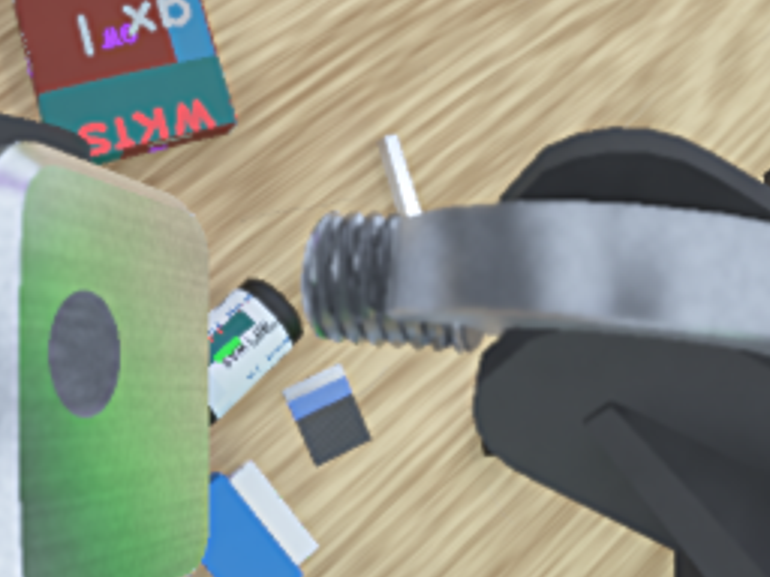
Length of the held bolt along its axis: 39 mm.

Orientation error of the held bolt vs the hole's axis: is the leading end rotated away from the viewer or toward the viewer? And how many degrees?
Away, 3 deg
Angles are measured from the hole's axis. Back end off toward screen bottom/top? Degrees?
Toward screen bottom, 6°
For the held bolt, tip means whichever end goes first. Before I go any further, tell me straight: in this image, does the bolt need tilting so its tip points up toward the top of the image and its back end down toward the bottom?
No
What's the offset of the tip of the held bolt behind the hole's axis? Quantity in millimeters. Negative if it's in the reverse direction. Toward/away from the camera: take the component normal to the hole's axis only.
4
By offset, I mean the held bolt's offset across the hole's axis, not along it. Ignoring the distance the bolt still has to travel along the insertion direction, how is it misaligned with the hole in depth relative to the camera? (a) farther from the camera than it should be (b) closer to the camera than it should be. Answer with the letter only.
a
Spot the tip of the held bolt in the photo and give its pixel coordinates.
(326, 276)
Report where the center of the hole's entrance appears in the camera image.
(86, 353)
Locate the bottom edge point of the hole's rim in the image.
(89, 417)
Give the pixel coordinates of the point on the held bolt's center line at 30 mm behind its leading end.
(741, 307)
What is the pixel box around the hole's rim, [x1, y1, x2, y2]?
[48, 290, 120, 417]
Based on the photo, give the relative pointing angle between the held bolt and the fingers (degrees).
40 deg
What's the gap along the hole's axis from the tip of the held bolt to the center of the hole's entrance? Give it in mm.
19 mm
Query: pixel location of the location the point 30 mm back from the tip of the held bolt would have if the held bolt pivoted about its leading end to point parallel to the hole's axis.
(740, 265)
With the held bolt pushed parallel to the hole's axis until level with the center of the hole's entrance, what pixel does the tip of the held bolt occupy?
(108, 288)
